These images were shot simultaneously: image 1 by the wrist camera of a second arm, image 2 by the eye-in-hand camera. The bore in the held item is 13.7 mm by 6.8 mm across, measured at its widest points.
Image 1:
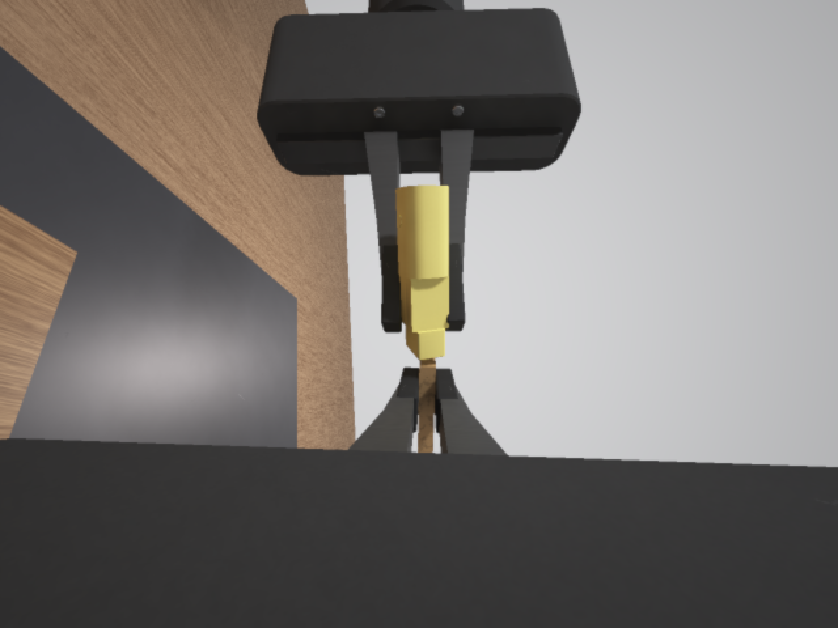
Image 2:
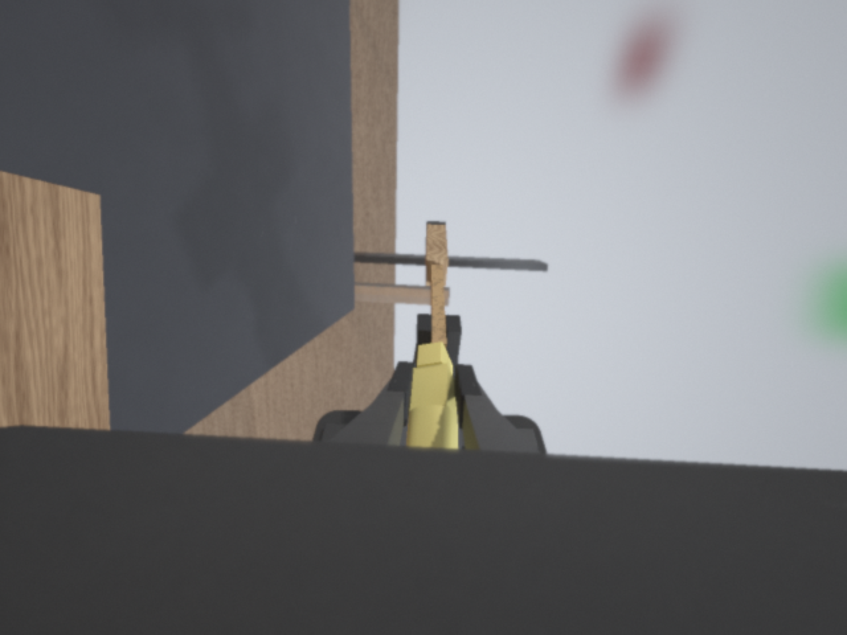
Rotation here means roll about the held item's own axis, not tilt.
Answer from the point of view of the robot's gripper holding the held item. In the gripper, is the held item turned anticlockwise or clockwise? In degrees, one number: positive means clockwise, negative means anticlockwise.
-18

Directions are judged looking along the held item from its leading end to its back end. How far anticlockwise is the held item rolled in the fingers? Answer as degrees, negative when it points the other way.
-18

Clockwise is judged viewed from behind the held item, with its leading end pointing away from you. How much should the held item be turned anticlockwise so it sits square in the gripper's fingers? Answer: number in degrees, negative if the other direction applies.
-18
